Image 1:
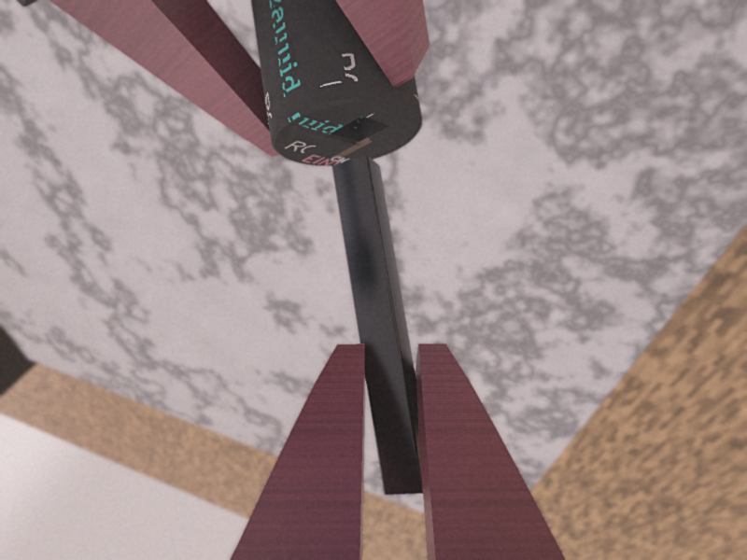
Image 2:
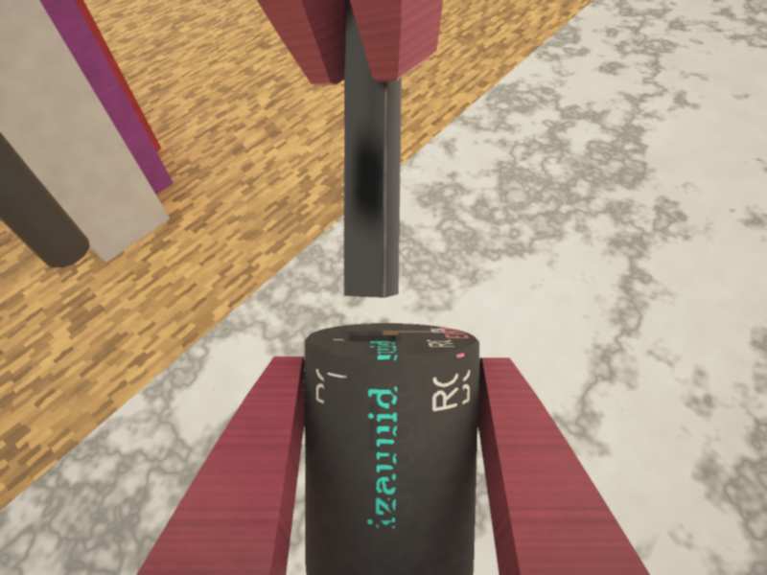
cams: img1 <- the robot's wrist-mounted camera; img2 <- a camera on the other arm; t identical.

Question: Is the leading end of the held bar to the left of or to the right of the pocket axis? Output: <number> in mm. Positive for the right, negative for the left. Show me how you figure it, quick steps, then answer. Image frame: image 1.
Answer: Tip at x=356, y=166, pocket at x=360, y=132
Gap along the axis ≈ 10.2 mm
Pushed straight in, it lands at x=350, y=128
Its miss has a component of 9.7 px to the left
Scale that way ≈ 3.81 px/mm
Offset = 9.7 / 3.81 = 2.5 mm
=> -2.5
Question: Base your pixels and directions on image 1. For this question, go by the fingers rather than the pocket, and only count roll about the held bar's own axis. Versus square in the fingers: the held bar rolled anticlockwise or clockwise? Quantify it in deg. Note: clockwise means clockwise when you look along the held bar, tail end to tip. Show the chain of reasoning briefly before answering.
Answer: Across its tip, its midline runs from x=338, y=171 to x=374, y=161
Square in the fingers, that would run from x=337, y=169 to x=375, y=163
So it's rolled about 19° anticlockwise
=> anticlockwise, 19°
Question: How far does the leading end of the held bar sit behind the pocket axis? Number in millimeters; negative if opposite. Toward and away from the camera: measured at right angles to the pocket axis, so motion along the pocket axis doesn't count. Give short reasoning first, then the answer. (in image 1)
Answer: Image 1: tip at x=356, y=166, pocket at x=360, y=132
Image 2: tip at x=371, y=295, pocket at x=372, y=335
Let g be the gap along the axis, d the offset away from image 1's camera, and s the offset to the right in image 1
s ≈ -2.6 mm
In image 1 it looks 8.0 mm out along the axis: 0.92 g + 0.4 d = 8.0
In image 2 it looks -0.2 mm across the axis (right is positive): 0.64 d - 0.76 s = -0.2
Solving: g = 10.2 mm, d = -3.4 mm
=> -3.4
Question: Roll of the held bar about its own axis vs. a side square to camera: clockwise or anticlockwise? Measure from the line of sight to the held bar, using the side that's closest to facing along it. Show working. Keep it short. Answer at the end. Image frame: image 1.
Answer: Across its tip, its midline runs from x=338, y=171 to x=374, y=161
Square to the camera, that would run from x=337, y=169 to x=375, y=163
So it's rolled about 19° anticlockwise
=> anticlockwise
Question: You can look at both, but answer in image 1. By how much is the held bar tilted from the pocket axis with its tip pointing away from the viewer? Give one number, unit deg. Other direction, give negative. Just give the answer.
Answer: 0
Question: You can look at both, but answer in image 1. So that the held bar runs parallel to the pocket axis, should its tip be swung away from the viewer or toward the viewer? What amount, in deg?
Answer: 0°
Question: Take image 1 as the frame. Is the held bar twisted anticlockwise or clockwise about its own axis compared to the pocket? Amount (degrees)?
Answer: clockwise, 21°
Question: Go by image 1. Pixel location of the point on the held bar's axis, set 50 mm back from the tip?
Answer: x=388, y=360
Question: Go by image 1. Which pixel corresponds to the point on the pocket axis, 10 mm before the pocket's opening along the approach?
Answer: x=366, y=168
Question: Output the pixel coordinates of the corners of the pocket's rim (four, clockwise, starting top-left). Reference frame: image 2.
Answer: x=349, y=331, x=396, y=331, x=398, y=340, x=346, y=340
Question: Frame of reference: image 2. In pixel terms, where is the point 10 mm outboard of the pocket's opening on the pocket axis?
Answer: x=372, y=294
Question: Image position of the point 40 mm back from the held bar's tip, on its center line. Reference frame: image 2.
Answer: x=373, y=114
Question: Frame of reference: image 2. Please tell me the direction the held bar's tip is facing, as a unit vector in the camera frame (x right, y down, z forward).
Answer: [-0.01, 1.00, 0.08]
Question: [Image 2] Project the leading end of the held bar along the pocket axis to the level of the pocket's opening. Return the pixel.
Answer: x=371, y=339
